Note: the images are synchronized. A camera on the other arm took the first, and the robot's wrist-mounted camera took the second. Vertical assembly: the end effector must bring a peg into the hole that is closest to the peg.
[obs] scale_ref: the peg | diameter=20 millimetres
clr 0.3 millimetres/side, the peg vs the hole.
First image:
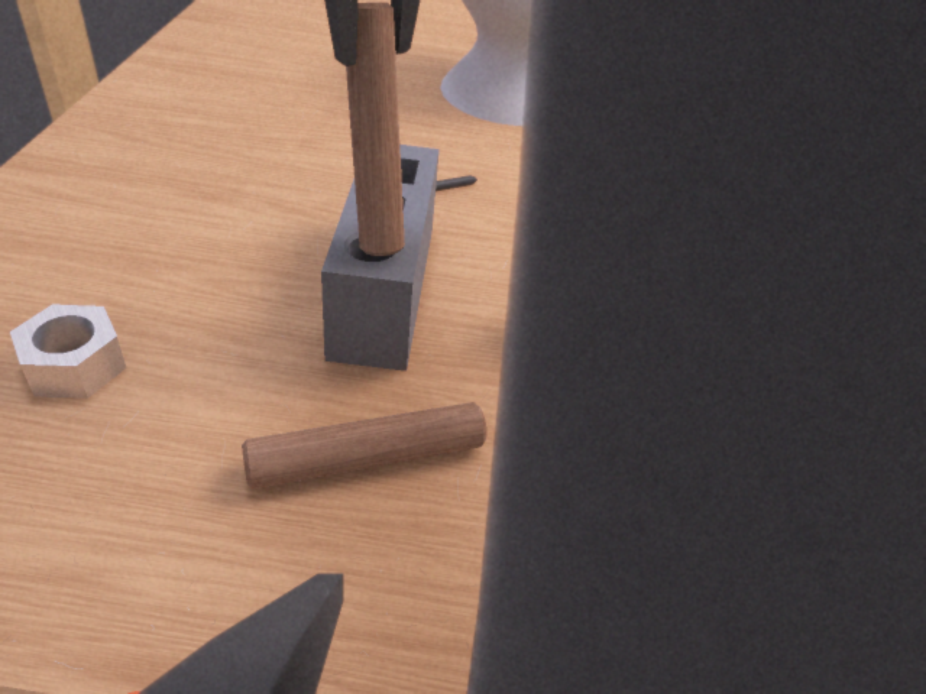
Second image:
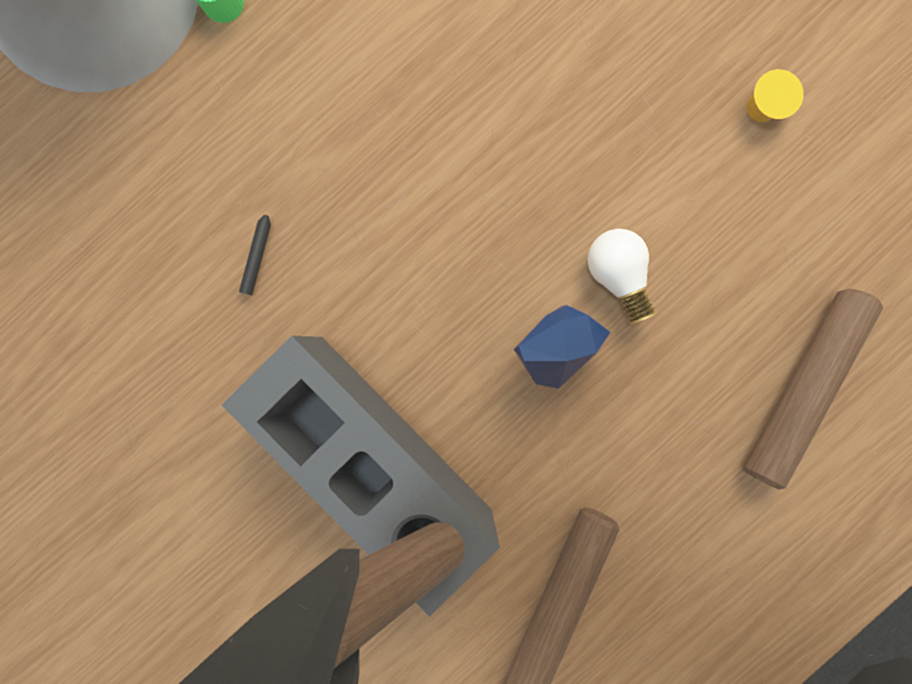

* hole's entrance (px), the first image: (371, 245)
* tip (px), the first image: (382, 250)
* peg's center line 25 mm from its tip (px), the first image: (379, 194)
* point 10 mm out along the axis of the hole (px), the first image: (371, 227)
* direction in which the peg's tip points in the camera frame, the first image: [0.01, 0.90, 0.43]
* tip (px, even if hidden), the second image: (442, 547)
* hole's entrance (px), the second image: (421, 544)
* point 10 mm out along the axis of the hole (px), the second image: (419, 553)
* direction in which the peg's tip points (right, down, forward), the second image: [0.30, 0.12, 0.95]
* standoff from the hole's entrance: 3 mm
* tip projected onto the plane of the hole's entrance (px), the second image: (442, 544)
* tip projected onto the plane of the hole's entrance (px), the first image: (382, 255)
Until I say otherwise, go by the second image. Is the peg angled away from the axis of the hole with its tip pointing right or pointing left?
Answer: right
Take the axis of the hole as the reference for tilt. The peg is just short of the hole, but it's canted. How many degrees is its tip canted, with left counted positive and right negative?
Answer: -18°
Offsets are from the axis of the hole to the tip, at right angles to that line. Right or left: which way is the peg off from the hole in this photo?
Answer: It's off to the right.
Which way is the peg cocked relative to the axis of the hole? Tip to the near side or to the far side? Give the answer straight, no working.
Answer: far side
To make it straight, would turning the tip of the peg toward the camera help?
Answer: Yes
